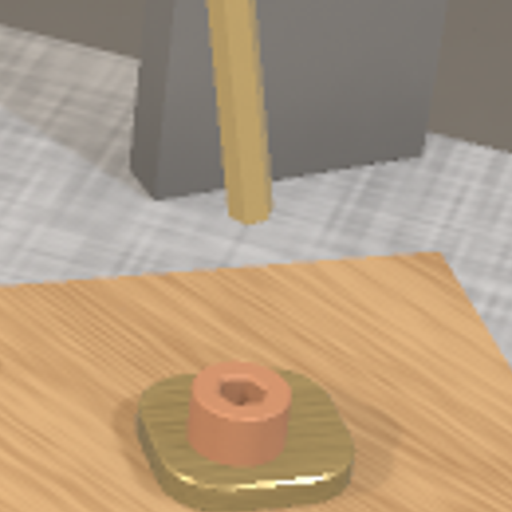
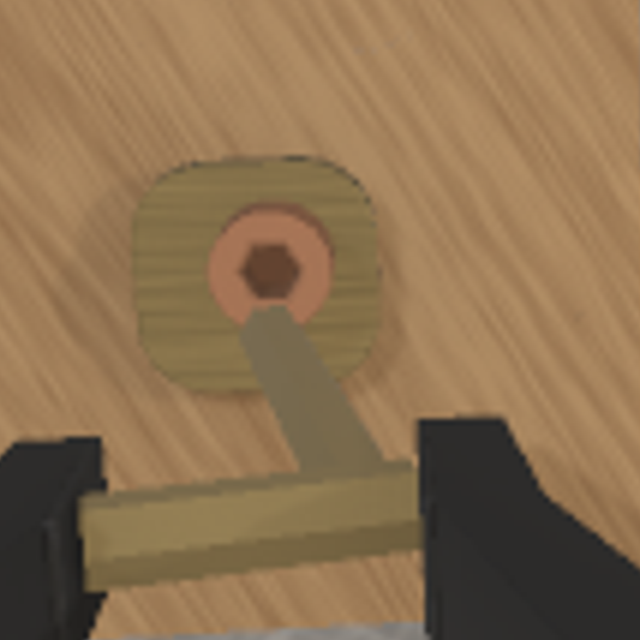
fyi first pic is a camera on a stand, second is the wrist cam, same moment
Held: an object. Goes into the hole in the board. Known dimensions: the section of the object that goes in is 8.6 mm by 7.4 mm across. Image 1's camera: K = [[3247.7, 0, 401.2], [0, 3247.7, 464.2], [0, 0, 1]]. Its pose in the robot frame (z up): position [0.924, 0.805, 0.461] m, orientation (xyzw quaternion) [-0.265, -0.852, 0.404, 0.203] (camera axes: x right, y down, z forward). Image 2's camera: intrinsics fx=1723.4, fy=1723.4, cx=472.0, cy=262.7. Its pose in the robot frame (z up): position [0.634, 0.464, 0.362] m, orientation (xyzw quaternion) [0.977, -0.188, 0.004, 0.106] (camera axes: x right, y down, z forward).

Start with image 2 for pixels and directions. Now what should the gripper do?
Tilt the object's tail end 11.0 deg left, pivoting on its tip. Move the object 2.8 mm left and 0.7 mm down in the image. Then slide it straight in.
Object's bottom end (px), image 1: (251, 213)
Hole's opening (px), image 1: (242, 389)
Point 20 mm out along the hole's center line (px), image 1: (253, 302)
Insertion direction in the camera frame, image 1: [-0.13, 0.80, 0.59]
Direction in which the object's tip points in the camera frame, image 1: [0.05, 0.76, 0.65]
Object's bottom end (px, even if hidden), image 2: (270, 333)
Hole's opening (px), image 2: (269, 273)
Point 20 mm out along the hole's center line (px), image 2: (260, 303)
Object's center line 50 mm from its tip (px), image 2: (330, 440)
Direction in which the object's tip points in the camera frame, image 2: [-0.24, -0.18, 0.95]
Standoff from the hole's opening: 40.4 mm
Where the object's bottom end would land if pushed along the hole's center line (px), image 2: (287, 269)
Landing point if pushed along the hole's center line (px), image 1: (228, 392)
